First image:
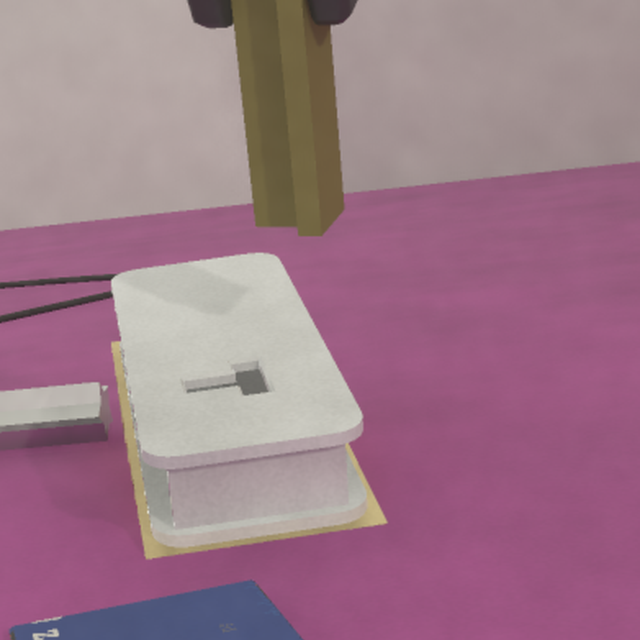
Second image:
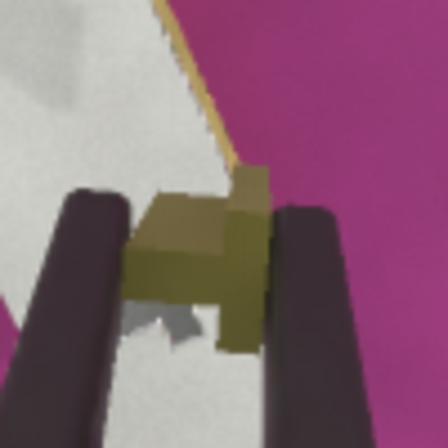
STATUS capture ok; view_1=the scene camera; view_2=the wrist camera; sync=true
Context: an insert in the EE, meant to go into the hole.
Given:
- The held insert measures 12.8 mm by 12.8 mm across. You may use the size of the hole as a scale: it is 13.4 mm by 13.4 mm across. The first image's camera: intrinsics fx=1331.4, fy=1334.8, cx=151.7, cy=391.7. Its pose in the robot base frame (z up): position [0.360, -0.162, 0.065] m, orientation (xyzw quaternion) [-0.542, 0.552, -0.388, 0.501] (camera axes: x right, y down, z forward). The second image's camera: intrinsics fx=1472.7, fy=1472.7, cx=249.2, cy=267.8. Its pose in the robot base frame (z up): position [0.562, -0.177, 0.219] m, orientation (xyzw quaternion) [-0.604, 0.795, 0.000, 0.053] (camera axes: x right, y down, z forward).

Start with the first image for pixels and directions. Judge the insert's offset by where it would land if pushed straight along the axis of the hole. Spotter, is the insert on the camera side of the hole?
No
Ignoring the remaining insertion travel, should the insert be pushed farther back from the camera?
No.
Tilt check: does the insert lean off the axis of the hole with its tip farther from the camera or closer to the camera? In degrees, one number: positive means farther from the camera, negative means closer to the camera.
0
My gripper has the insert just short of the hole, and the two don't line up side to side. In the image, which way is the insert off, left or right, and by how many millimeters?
Right, 14.0 mm
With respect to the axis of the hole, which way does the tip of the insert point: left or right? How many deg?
1 degree right
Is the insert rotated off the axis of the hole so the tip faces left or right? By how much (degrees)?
1 degree right
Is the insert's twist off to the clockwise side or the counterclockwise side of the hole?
clockwise
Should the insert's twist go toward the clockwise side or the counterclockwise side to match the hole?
counterclockwise
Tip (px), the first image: [296, 222]
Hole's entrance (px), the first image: [225, 379]
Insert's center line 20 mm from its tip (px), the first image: [285, 103]
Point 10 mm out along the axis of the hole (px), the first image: [219, 323]
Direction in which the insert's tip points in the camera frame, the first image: [0.14, 0.90, 0.42]
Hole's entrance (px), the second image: [138, 310]
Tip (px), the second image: [209, 215]
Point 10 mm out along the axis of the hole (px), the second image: [134, 324]
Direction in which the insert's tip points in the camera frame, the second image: [0.00, -0.16, 0.99]
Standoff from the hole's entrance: 21.9 mm
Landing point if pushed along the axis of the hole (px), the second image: [211, 196]
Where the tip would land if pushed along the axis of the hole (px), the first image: [305, 342]
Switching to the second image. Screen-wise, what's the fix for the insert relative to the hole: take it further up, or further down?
Take it further down on the screen.
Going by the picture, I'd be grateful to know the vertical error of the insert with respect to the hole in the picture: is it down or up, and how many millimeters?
Up, 15.5 mm
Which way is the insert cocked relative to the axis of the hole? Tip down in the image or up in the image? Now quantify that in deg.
0 degrees
